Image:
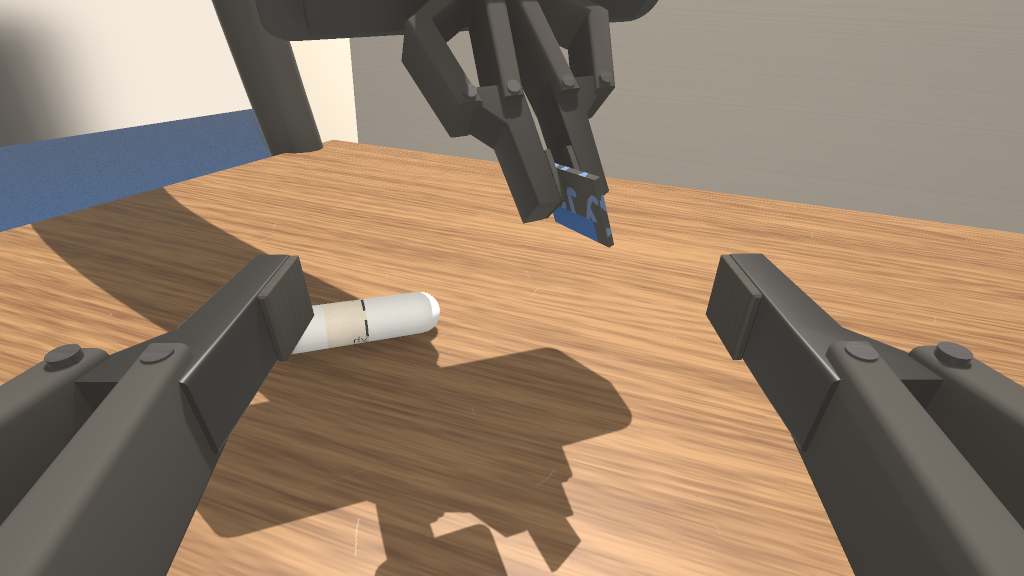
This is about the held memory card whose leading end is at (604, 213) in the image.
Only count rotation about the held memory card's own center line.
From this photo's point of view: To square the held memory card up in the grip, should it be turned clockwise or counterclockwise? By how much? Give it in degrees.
15.7° clockwise
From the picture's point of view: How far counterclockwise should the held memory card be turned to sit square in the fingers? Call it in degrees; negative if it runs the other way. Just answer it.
-15.7
